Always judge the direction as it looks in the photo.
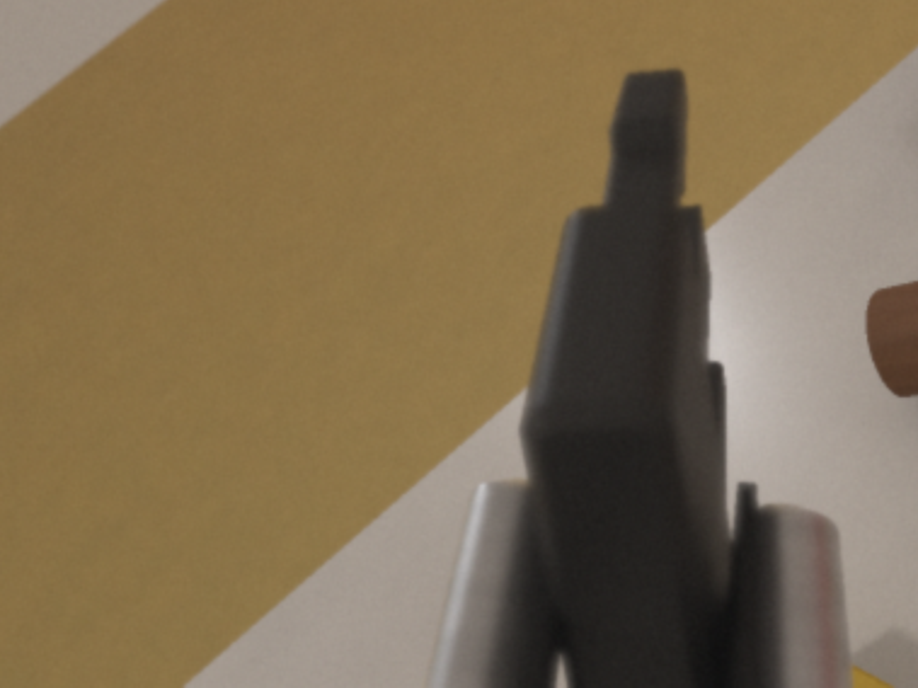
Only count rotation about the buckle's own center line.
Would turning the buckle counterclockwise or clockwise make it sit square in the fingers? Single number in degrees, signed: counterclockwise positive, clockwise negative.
-11
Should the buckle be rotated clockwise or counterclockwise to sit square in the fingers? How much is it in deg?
11° clockwise
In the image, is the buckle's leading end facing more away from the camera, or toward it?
Away
